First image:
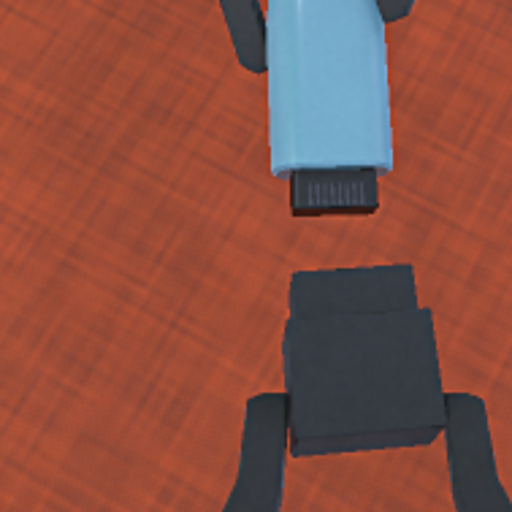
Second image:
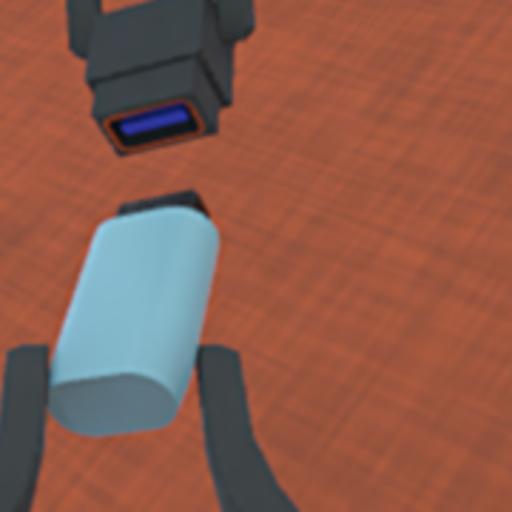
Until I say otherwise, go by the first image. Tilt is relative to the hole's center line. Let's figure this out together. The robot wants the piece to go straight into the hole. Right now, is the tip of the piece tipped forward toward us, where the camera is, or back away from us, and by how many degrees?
Back away from us, 9.9 degrees.

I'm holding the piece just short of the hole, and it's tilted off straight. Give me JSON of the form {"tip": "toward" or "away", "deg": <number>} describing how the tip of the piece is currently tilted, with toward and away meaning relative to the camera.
{"tip": "away", "deg": 9.9}

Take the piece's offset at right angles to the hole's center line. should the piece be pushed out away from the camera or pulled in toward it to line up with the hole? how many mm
pulled in toward the camera, 5.9 mm

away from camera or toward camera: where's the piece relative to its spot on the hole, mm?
away from camera, 5.9 mm

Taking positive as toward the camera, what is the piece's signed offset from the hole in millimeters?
-5.9 mm

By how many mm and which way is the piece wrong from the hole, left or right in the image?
1.0 mm left

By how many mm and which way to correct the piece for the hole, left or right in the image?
1.0 mm right

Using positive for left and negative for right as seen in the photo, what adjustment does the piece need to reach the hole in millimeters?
-1.0 mm

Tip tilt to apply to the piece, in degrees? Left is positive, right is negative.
-3.4°

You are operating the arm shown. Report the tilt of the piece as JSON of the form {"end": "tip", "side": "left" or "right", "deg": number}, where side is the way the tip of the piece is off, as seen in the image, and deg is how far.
{"end": "tip", "side": "left", "deg": 3.4}

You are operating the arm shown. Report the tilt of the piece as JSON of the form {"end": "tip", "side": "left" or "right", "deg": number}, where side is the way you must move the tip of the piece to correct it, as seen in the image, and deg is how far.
{"end": "tip", "side": "right", "deg": 3.4}
